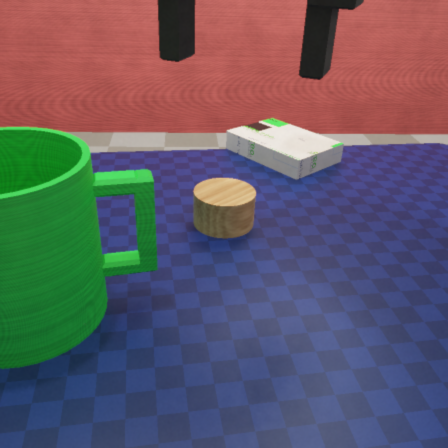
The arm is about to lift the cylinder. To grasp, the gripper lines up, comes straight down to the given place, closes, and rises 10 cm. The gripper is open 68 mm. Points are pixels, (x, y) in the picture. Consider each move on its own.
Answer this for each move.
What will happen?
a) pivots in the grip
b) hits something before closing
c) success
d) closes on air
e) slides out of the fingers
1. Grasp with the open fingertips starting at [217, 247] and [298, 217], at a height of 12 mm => d
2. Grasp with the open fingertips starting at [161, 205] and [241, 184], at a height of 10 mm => e
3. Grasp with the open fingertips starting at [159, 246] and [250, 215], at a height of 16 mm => b
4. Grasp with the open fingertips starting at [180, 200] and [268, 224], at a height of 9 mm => c
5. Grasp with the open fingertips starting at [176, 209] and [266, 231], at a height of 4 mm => c
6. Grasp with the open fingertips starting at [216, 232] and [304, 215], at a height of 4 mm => b
